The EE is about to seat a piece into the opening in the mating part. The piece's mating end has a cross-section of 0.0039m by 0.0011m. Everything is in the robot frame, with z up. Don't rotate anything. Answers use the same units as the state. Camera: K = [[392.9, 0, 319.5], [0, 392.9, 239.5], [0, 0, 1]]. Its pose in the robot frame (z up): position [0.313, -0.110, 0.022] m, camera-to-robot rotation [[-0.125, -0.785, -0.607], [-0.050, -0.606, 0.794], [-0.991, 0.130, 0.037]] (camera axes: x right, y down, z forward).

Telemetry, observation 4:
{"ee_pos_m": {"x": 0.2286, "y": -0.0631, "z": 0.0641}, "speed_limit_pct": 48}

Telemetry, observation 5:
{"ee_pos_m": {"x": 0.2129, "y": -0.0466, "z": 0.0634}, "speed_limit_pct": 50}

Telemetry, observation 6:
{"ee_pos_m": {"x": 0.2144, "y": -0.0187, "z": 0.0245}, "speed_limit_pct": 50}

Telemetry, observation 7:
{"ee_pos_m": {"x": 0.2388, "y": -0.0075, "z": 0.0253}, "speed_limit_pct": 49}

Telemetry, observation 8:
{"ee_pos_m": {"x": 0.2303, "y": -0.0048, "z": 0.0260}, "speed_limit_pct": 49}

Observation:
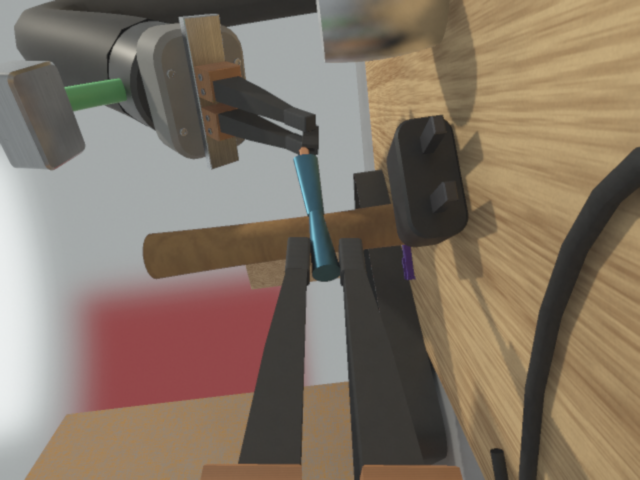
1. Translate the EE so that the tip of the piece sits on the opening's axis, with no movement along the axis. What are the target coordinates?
{"x": 0.2280, "y": -0.0049, "z": 0.0234}
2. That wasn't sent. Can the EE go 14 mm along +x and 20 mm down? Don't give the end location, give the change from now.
{"x": 0.0140, "y": 0.0000, "z": -0.0200}
